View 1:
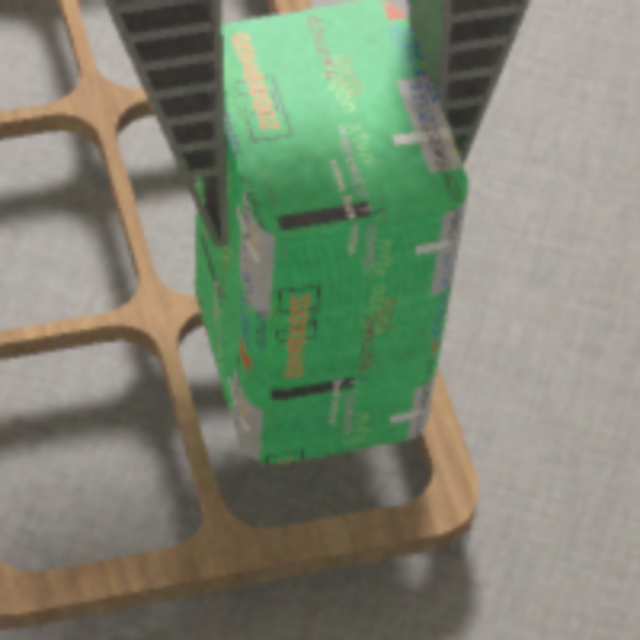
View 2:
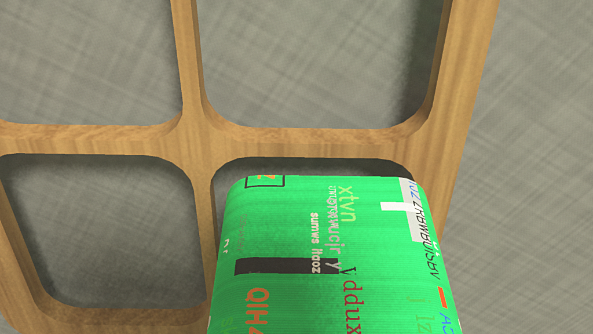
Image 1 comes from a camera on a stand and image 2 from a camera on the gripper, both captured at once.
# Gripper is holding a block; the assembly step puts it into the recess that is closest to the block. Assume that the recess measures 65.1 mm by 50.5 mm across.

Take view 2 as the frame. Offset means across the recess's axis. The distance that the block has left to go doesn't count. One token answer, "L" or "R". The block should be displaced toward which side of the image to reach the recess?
L

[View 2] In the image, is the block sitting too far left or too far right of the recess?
Right

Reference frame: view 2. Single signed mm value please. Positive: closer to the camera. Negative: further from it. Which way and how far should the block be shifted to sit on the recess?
-6
